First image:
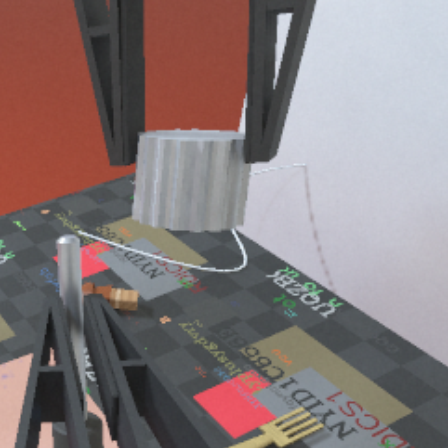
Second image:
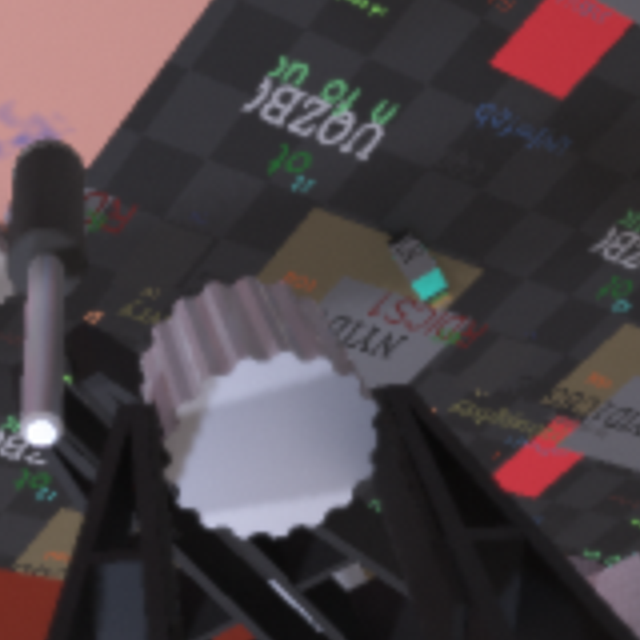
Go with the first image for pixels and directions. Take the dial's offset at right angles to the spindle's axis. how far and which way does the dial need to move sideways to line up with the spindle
26.3 mm left

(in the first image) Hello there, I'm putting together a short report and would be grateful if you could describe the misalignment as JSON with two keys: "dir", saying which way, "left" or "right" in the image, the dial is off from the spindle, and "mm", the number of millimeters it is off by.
{"dir": "right", "mm": 26.3}

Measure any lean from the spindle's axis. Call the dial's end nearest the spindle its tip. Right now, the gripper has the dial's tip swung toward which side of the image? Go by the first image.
Left

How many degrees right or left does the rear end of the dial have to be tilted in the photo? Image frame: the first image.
5° left.

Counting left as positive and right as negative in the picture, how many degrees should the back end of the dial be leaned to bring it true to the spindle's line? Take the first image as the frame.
5°
